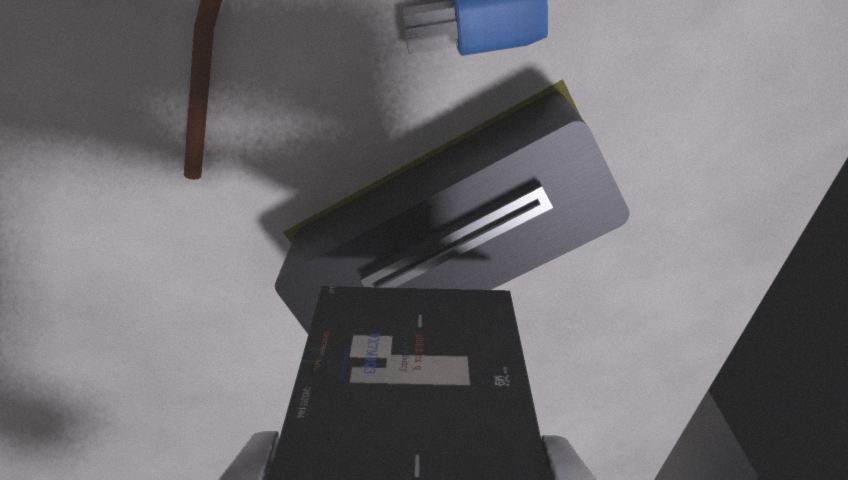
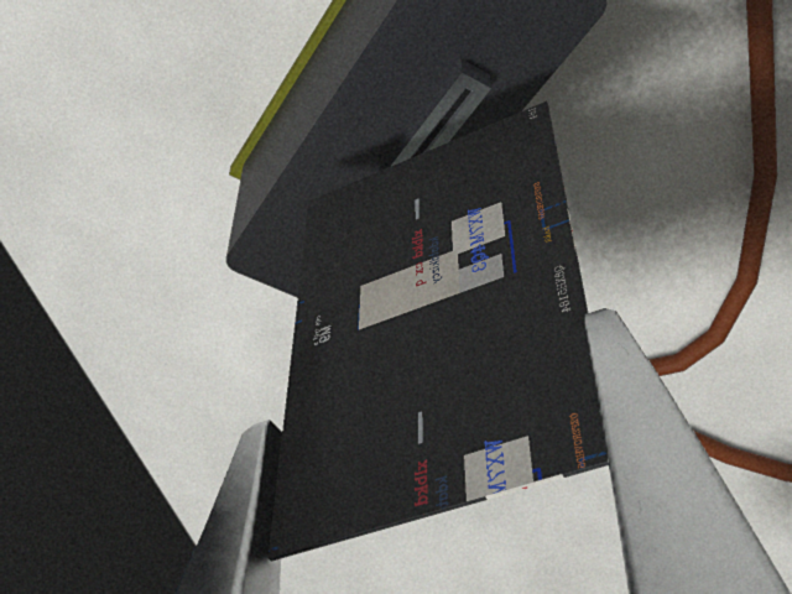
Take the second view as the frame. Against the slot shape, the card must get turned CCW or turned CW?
CCW

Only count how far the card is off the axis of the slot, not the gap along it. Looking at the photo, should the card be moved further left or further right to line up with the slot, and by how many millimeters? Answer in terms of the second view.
Further left, 5 mm

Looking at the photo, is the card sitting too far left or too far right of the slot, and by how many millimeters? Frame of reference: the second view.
Too far right, 5 mm

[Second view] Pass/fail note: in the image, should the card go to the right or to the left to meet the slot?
To the left

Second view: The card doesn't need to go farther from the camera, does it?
Yes, it does.
